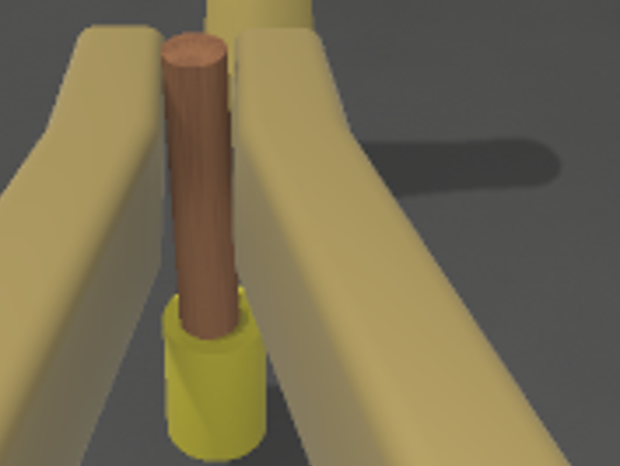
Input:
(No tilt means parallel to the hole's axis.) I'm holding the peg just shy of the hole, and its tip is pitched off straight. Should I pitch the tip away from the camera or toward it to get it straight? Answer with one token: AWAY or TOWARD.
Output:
AWAY

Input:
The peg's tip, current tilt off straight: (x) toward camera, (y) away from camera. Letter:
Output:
x

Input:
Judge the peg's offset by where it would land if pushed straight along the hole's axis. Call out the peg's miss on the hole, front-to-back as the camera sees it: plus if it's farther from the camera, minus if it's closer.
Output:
-2.8 mm

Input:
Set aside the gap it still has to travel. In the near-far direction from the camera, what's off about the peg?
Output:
It's too near the camera.

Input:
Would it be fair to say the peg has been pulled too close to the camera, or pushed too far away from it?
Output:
pulled

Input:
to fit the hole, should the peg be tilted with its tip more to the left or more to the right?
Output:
left

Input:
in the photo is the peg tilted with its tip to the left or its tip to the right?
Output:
right

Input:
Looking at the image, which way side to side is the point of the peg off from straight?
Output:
Right
